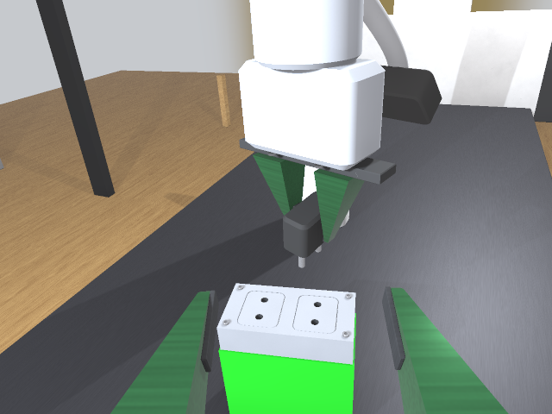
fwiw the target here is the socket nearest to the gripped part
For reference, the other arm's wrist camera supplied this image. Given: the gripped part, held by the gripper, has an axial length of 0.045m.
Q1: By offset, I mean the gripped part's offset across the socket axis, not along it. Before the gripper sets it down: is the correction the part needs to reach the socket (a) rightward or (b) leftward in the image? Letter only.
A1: a

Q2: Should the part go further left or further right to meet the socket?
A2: right

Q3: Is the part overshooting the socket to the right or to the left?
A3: left

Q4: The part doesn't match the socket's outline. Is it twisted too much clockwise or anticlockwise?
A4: clockwise

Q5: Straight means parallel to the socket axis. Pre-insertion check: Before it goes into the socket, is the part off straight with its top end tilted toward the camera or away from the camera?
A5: Its top end is tilted 10° toward the camera.

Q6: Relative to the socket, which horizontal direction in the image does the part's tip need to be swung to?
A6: Right
